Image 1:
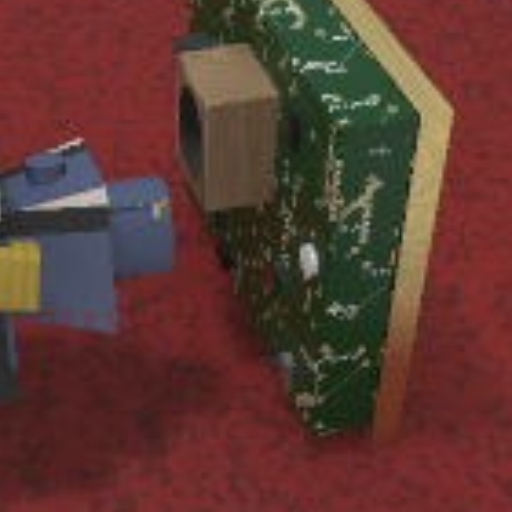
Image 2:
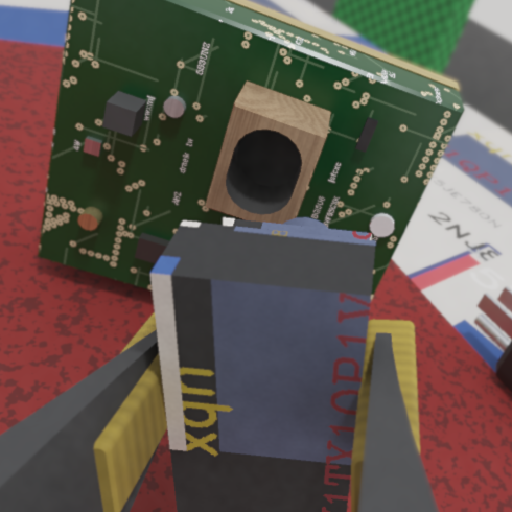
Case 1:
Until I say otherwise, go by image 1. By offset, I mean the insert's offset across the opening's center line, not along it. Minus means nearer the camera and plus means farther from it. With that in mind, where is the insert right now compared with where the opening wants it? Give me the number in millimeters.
-4.3 mm

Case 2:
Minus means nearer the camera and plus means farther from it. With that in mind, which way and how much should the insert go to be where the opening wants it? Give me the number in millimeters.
+4.3 mm

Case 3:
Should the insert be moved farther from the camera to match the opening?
Yes

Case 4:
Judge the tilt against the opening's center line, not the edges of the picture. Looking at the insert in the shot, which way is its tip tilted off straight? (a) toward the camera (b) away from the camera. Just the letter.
a

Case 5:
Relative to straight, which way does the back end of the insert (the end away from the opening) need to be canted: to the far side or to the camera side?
Camera side

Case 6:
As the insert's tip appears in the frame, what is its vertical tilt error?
Tip tilted down

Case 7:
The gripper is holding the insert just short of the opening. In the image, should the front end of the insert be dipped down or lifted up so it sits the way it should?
up

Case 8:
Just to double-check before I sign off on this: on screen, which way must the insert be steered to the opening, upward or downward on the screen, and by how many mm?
Upward, 18.1 mm

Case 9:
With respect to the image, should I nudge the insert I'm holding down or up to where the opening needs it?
up
